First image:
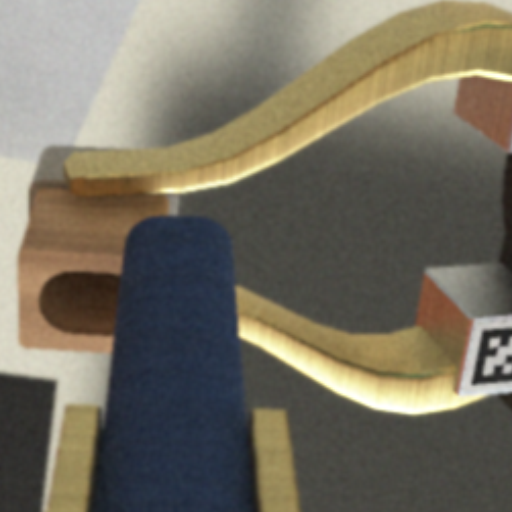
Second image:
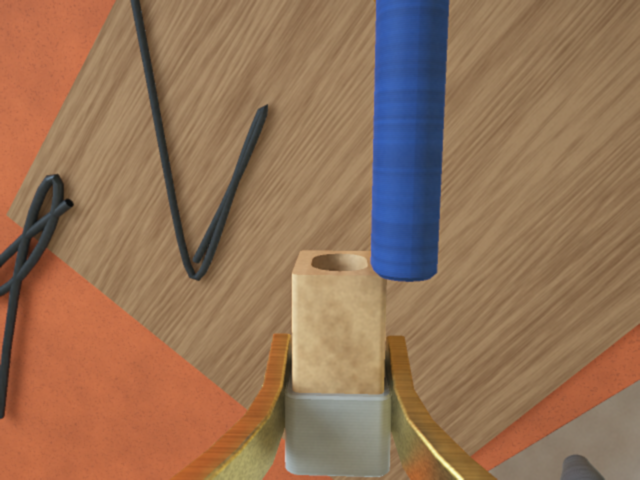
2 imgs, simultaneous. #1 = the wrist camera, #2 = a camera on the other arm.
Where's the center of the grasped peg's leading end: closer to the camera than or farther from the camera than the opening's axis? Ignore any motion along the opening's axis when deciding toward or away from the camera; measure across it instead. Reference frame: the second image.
Closer

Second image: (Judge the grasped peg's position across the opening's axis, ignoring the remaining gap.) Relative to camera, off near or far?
Near
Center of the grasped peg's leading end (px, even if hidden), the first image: [178, 246]
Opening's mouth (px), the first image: [90, 304]
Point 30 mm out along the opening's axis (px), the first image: [71, 423]
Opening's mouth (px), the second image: [339, 261]
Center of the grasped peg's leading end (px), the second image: [402, 271]
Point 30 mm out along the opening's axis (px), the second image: [341, 106]
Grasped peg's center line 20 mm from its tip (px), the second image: [406, 155]
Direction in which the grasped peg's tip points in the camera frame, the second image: [0.00, 0.98, 0.18]
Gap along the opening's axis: 1.2 mm
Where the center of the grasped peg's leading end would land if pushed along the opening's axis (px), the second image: [402, 278]
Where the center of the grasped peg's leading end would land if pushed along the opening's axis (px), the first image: [178, 243]

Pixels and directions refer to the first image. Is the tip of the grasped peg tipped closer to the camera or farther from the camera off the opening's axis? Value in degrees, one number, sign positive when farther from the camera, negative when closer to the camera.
0.0
